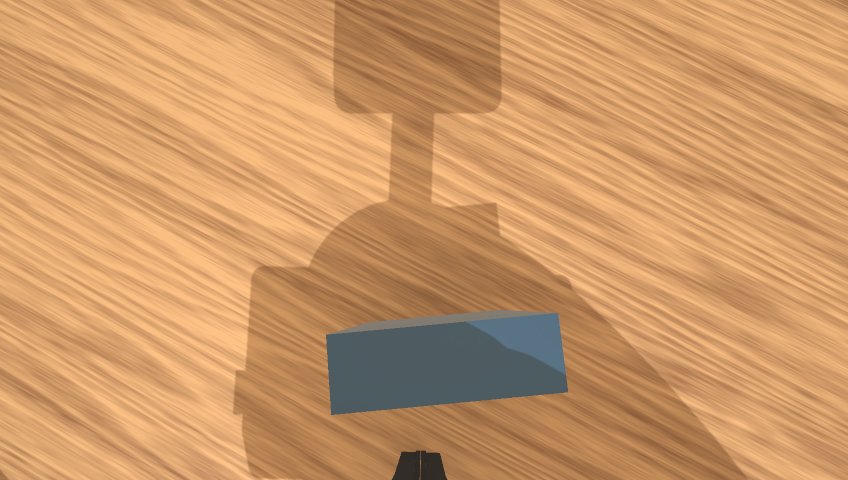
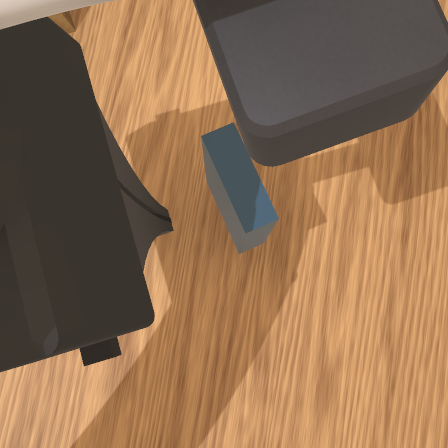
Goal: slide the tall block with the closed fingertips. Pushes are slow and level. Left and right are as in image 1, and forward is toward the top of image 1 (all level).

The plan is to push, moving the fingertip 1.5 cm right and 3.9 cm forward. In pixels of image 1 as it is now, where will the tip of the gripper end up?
[466, 343]

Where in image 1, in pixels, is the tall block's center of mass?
[440, 346]

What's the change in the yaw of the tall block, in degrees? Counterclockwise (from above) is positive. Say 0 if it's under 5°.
19
